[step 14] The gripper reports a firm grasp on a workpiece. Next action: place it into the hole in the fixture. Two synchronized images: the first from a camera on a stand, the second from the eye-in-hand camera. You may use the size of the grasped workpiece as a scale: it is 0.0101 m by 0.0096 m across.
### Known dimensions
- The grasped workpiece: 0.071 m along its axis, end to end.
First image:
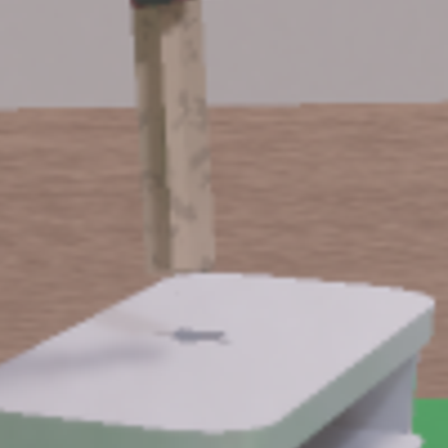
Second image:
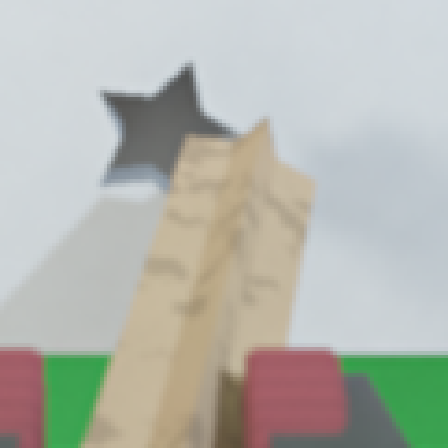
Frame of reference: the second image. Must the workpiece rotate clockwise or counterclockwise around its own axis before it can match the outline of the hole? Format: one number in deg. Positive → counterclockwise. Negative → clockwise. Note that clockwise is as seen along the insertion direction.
0
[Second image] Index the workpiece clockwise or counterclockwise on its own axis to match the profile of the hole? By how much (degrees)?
0°
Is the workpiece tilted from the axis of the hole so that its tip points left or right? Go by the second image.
Right
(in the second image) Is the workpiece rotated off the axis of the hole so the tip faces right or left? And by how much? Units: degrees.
Right, 8°
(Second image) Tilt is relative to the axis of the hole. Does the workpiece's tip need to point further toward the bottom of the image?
Yes
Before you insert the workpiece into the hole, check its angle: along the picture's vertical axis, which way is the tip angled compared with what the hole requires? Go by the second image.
Up
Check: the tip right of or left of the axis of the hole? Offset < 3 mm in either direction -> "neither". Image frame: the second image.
Right
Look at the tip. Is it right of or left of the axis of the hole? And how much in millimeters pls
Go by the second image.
Right, 5.9 mm
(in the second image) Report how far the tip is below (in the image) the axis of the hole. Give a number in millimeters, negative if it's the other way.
0.6
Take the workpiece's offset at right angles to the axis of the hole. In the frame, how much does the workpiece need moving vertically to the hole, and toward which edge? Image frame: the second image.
0.6 mm, toward the top edge
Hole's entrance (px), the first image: (195, 336)
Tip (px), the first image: (184, 273)
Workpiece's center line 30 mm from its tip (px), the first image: (172, 60)
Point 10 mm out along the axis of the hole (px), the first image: (199, 267)
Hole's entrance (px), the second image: (165, 138)
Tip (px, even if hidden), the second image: (245, 175)
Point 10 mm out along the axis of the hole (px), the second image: (167, 167)
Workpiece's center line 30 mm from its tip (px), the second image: (198, 360)
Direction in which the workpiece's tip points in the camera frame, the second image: [0.14, -0.43, 0.89]
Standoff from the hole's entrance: 9.9 mm
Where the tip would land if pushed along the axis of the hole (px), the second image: (240, 146)
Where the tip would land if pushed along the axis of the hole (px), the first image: (179, 342)
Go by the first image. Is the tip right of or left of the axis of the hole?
Left
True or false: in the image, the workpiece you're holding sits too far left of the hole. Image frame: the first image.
True
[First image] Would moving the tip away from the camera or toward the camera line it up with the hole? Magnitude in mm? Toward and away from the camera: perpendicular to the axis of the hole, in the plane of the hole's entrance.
Away, 5.5 mm
